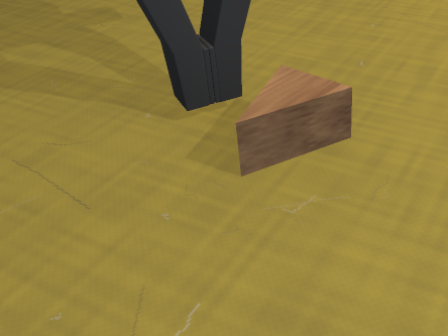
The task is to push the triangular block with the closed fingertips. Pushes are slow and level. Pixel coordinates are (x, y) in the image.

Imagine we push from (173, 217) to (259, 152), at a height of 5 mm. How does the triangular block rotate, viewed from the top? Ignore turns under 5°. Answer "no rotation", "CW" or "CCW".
no rotation
